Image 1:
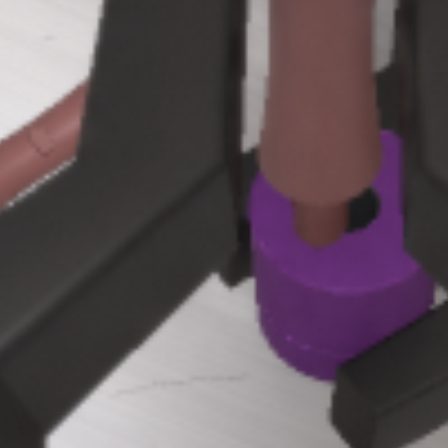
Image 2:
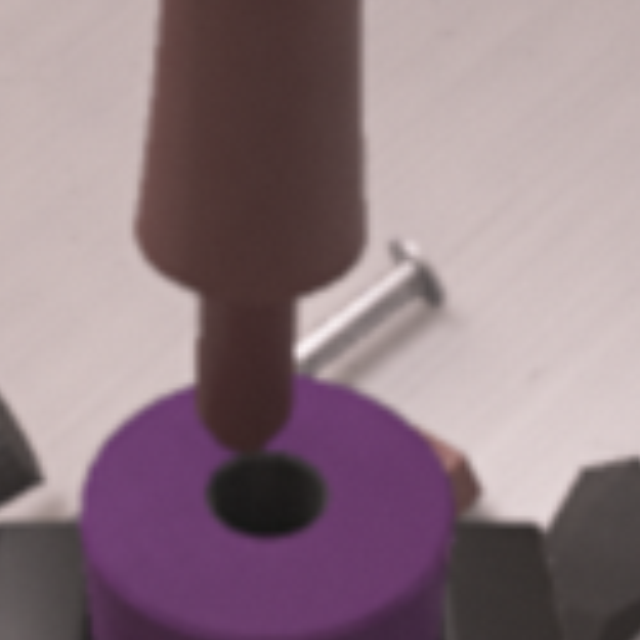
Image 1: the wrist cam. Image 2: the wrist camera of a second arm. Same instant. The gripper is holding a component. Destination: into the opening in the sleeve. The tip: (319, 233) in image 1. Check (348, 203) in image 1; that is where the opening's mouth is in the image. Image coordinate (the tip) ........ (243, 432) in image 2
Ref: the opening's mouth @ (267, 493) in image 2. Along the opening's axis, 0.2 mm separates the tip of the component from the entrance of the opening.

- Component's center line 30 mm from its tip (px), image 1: (321, 44)
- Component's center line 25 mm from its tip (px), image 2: (259, 38)
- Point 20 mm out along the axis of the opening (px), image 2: (268, 181)
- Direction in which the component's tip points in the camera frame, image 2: [-0.04, 0.65, 0.76]
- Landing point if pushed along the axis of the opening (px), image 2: (243, 435)
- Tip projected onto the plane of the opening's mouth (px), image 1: (319, 234)
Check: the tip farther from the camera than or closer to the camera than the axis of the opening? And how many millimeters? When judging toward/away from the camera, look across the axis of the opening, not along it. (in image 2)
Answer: Farther, 4.4 mm
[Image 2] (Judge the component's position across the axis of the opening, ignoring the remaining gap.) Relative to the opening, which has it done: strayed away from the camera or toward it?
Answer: away
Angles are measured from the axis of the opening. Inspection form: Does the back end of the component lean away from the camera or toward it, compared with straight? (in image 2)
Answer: The back end leans 2° toward the camera.
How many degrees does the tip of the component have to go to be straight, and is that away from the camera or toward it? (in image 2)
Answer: 2°, toward the camera
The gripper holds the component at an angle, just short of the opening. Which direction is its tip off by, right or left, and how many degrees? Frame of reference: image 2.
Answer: Left, 2 degrees
